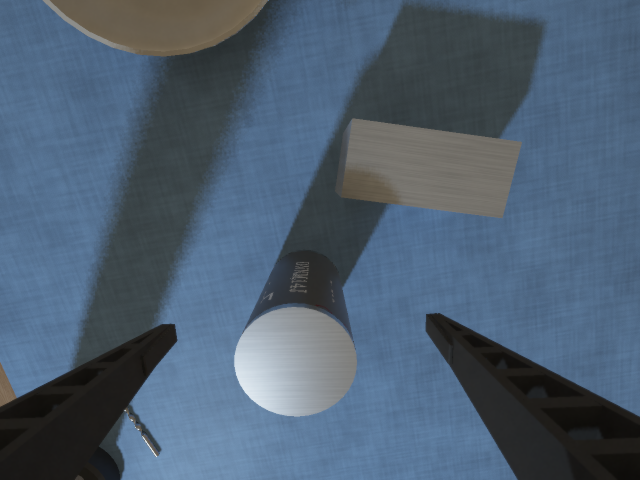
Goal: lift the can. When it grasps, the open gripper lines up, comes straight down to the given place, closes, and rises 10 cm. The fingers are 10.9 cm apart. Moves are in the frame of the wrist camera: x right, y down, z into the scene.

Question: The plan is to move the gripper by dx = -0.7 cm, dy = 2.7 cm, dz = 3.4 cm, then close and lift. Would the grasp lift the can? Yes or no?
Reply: Yes

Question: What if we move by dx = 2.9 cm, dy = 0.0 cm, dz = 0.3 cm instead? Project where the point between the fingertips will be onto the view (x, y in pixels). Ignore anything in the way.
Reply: (365, 325)

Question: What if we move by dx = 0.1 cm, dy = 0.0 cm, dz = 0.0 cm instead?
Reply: (303, 327)

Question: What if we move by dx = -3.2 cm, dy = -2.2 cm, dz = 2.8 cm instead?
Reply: (244, 270)

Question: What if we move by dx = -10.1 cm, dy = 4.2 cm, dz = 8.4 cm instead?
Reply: (166, 351)
